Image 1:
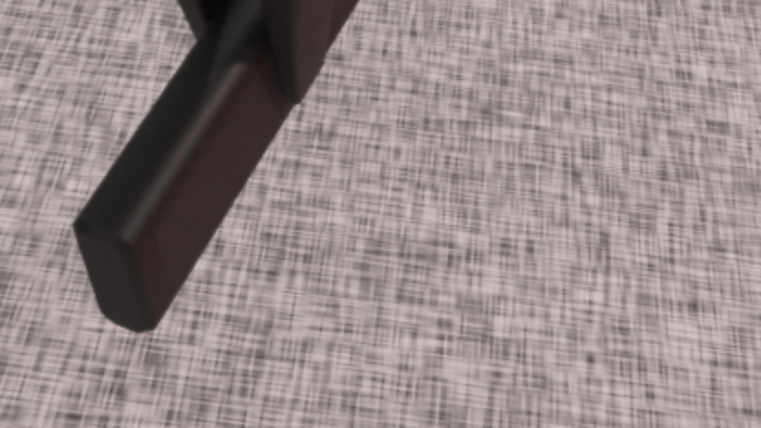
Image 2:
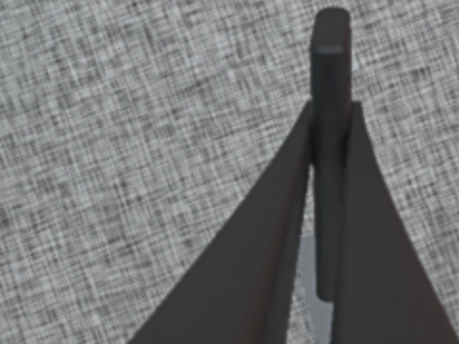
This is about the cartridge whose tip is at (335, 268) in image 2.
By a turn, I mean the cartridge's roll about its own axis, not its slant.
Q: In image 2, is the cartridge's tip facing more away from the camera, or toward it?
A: away
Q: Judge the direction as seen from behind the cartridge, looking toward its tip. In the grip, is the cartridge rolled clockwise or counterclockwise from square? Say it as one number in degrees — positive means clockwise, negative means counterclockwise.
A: -1
